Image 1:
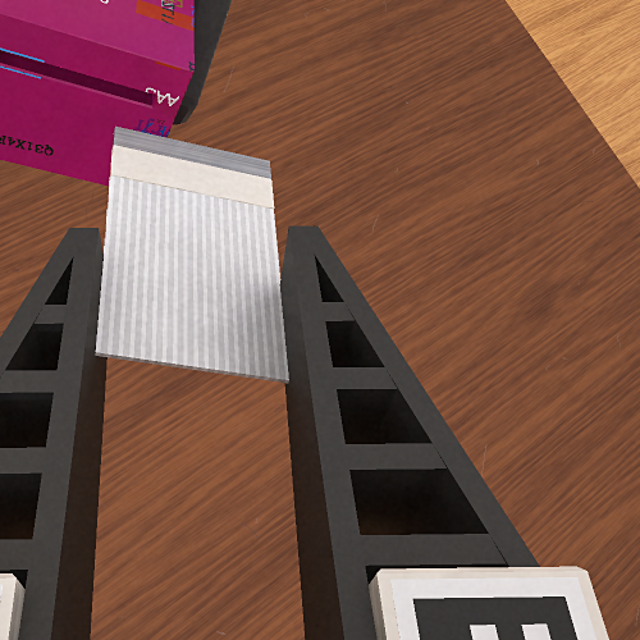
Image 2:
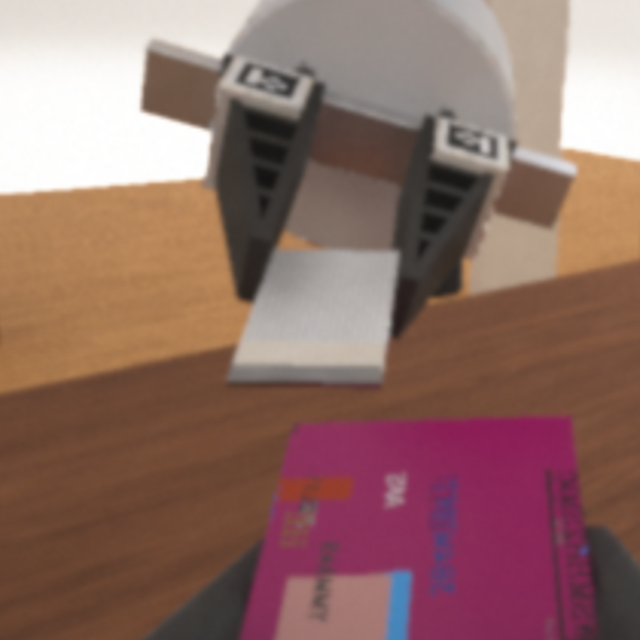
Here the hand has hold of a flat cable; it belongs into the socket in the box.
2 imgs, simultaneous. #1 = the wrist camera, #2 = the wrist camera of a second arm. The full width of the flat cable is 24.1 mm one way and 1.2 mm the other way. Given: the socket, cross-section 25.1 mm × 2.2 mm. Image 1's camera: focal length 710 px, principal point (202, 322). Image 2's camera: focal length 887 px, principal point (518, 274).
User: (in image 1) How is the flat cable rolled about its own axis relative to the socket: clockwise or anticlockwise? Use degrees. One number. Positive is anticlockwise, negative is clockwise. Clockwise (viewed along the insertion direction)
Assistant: 3

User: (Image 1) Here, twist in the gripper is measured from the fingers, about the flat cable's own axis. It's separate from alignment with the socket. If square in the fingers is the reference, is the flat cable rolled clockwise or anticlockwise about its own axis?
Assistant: Clockwise

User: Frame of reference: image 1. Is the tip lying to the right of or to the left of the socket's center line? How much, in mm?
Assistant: Right, 18.4 mm

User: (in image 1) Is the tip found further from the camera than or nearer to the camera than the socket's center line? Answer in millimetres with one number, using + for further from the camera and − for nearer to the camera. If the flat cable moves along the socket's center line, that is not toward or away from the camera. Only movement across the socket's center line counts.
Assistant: 0.3
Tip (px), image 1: (193, 147)
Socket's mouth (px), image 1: (77, 79)
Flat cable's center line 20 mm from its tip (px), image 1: (194, 247)
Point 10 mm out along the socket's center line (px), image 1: (71, 121)
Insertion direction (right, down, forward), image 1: [-0.01, -0.82, 0.57]
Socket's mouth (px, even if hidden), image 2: (414, 456)
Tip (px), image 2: (304, 384)
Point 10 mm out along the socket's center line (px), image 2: (418, 410)
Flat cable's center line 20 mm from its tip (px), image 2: (322, 309)
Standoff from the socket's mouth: 12.8 mm
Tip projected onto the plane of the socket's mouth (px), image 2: (289, 442)
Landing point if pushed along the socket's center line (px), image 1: (193, 93)
